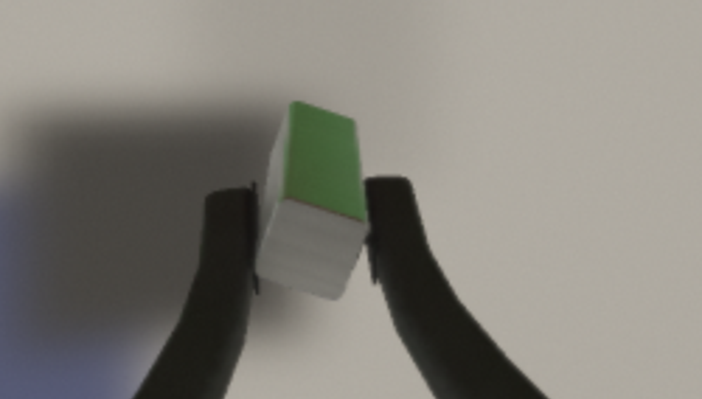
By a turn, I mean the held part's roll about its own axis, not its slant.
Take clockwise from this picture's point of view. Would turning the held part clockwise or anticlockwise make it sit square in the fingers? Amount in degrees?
anticlockwise, 23.2°
